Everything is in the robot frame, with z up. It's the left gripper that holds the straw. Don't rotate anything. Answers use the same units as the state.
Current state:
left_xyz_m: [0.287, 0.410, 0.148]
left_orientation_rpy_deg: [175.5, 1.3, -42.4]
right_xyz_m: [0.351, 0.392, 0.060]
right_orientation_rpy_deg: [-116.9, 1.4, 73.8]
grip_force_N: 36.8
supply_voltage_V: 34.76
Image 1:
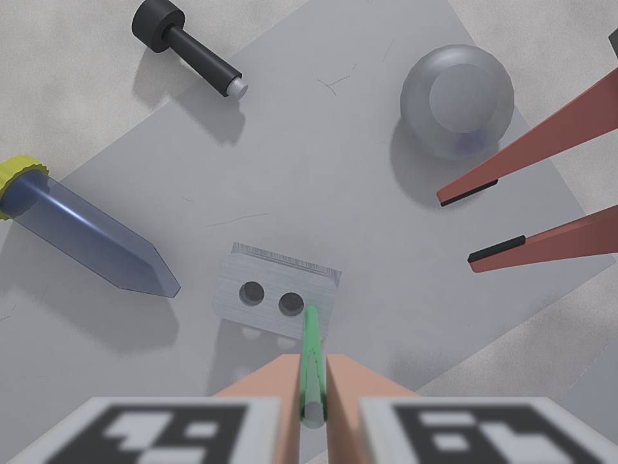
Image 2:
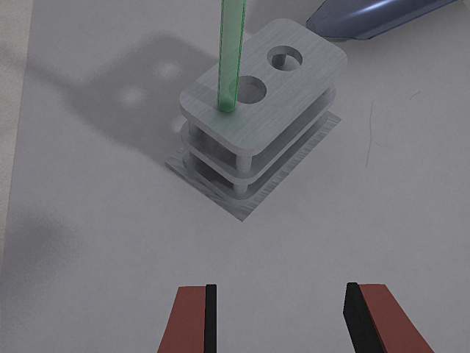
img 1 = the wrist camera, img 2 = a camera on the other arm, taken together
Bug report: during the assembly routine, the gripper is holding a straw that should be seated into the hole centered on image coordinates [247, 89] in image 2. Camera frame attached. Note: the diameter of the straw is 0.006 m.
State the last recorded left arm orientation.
[175.5, 1.3, -42.4]
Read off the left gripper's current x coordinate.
0.287
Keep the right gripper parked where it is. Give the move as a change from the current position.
[0.000, 0.000, 0.000]
